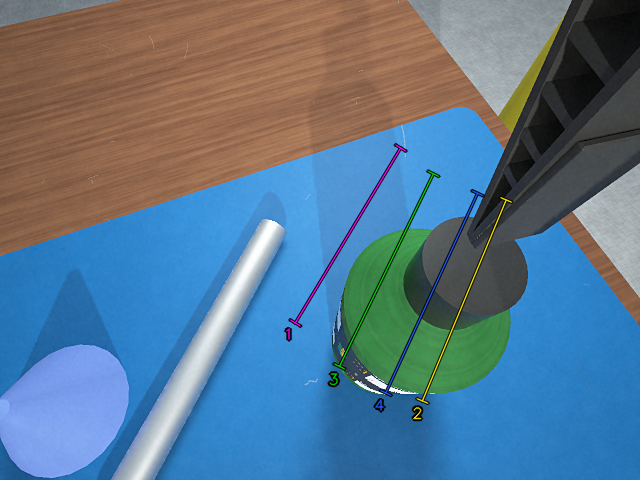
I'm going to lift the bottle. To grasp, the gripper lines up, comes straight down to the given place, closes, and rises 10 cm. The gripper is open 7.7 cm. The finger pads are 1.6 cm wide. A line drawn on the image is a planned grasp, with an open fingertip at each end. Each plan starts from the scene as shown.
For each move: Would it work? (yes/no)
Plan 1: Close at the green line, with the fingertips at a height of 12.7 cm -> no
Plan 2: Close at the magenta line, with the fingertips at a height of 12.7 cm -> no
